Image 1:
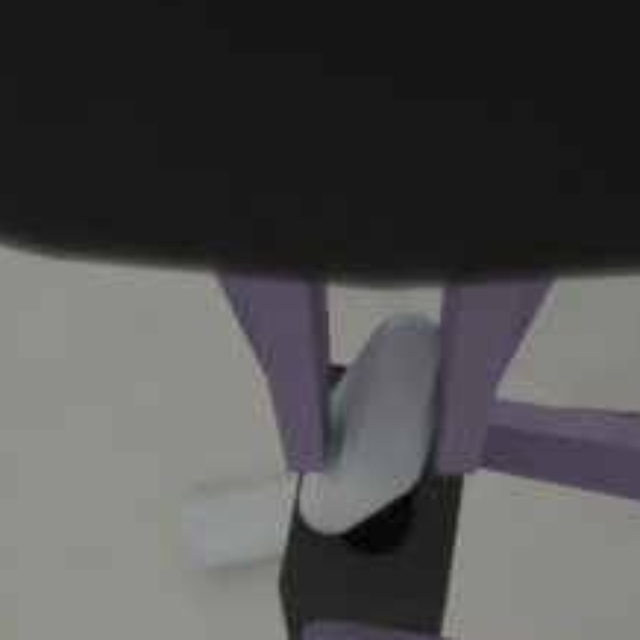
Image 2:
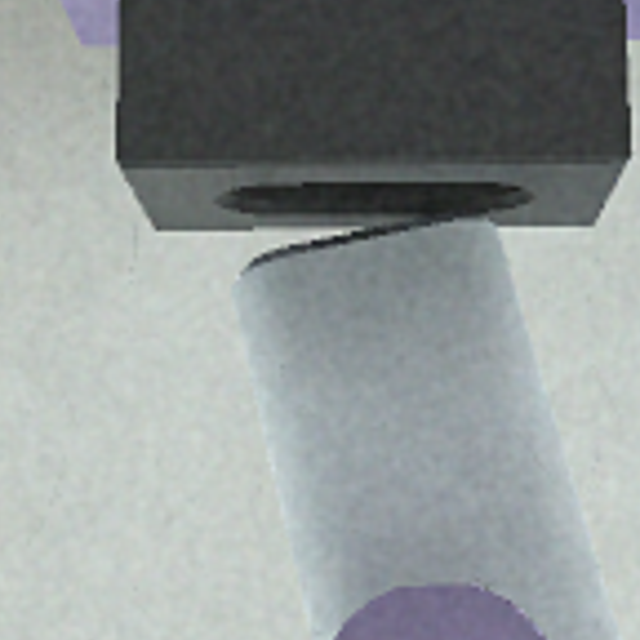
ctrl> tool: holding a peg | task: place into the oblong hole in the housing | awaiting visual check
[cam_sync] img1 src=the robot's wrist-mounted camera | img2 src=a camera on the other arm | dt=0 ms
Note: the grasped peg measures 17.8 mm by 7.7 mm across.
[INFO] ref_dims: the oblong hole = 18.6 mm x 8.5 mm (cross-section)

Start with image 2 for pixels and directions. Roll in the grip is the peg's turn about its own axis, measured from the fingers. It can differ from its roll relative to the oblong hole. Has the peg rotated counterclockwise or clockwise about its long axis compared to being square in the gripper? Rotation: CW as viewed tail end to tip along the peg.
clockwise
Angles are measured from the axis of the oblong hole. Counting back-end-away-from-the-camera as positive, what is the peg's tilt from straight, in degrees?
-11.5 degrees
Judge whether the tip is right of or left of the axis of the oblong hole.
left
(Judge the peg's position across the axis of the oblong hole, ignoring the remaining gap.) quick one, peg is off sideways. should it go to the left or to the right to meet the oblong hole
to the right
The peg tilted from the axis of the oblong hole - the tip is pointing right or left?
left
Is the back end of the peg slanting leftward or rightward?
It slants rightward.
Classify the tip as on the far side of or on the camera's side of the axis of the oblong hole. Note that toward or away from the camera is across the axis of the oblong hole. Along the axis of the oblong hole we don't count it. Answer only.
far side
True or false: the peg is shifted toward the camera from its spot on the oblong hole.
False
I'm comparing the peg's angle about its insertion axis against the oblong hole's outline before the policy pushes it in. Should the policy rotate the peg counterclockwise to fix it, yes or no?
Yes.
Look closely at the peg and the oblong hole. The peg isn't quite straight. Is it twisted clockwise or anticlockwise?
clockwise
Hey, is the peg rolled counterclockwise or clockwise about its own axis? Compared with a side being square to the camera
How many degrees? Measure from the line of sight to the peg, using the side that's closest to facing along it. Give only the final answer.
clockwise, 8.1 deg
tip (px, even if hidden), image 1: [340, 461]
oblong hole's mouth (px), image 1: [380, 480]
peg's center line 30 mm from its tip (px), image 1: [382, 418]
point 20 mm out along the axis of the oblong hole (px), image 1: [382, 408]
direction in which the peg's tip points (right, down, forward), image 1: [-0.17, 0.10, 0.98]
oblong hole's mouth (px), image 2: [374, 199]
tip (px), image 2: [361, 246]
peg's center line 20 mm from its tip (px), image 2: [441, 545]
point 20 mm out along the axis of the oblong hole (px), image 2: [378, 527]
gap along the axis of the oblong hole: 2.0 mm
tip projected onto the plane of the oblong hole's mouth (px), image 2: [361, 215]
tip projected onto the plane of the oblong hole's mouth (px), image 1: [341, 468]
